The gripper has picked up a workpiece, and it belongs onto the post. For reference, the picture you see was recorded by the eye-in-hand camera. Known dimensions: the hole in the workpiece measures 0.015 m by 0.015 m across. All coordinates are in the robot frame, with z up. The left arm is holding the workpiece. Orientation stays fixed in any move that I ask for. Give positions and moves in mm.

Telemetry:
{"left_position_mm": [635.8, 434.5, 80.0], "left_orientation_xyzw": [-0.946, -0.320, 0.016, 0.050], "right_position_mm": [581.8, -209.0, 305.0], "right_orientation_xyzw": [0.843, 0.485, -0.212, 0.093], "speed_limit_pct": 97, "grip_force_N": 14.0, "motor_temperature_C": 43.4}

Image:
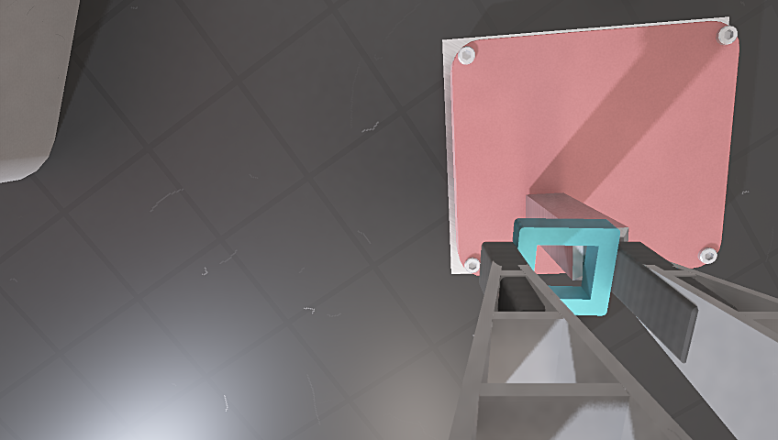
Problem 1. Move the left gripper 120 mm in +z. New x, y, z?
[635.8, 434.5, 200.0]
